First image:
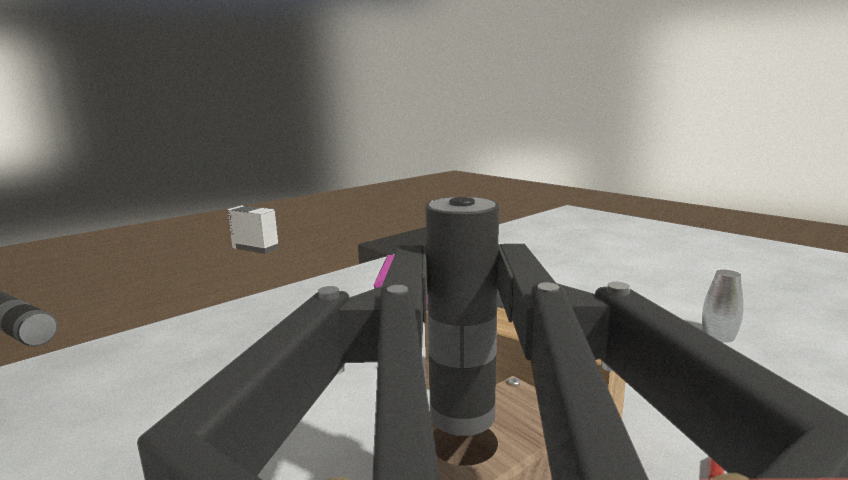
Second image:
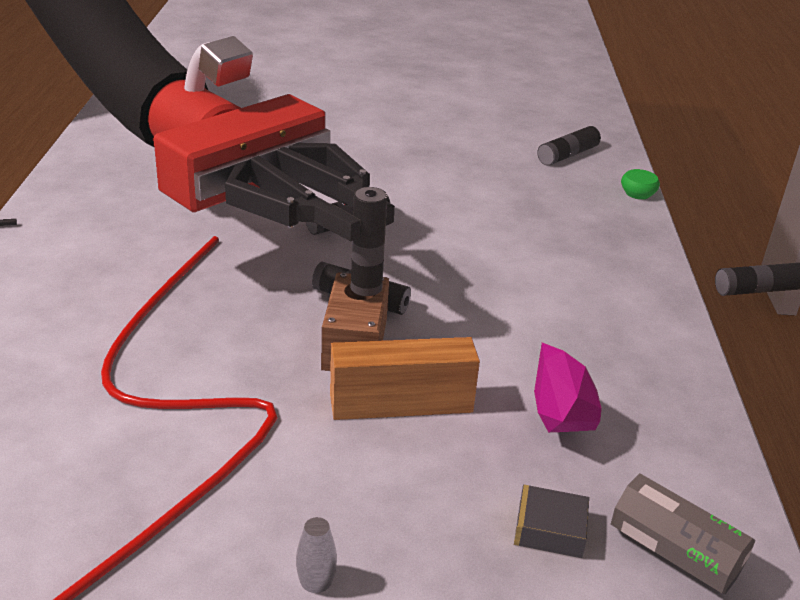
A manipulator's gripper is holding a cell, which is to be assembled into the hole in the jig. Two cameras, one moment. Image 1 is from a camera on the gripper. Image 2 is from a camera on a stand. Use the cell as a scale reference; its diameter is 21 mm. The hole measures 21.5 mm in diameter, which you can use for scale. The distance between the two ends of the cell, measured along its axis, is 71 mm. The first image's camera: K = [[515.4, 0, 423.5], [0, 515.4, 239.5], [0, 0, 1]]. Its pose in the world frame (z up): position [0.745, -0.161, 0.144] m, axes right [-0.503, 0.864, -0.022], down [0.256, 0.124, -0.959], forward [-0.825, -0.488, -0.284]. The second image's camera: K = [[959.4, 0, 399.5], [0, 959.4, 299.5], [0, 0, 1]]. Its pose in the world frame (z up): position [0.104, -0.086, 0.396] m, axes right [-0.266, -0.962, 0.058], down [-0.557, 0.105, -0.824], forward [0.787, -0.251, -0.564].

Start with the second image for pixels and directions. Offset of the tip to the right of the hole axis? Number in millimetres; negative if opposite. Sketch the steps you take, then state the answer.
Tip at (366, 287), hole at (360, 291)
Gap along the axis ≈ 5.6 mm
Pushed straight in, it lands at (366, 294)
Its miss has a component of 6.0 px to the right
Scale that way ≈ 1.5 px/mm
Offset = 6.0 / 1.5 = 4.0 mm
Answer: 4.0
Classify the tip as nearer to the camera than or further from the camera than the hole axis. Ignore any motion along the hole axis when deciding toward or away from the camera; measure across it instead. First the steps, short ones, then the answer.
The second image: tip at (366, 287), hole at (360, 291)
The first image: tip at (462, 415), hole at (463, 441)
Let g be the gap along the axis, d the offset away from the second image's camera, and s the offset to the right in the second image
s ≈ 4.0 mm
In the second image it looks 2.4 mm out along the axis: 0.83 g + 0.56 d = 2.4
In the first image it looks 7.8 mm out along the axis: 0.79 g - 0.46 d + 0.4 s = 7.8
Solving: g = 5.6 mm, d = -3.9 mm
Answer: Nearer
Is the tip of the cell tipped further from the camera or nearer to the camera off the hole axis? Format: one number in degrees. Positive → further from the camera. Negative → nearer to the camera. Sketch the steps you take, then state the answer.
Tip at (366, 287)
50 mm back along its center line: (369, 222)
If it were straight, that would be at (369, 222)
The difference has a component of 0.0 px further from the camera
At about 0.79 px/mm, that's 0.0 / 0.79 = 0.0 mm
Its upper end leans asin(0.0 / 50) = 0° that way
Answer: 0
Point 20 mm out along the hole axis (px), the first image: (463, 386)
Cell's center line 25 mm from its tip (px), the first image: (462, 346)
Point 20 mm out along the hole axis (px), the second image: (361, 265)
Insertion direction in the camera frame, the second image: [-0.06, 0.82, 0.56]
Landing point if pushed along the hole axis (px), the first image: (462, 430)
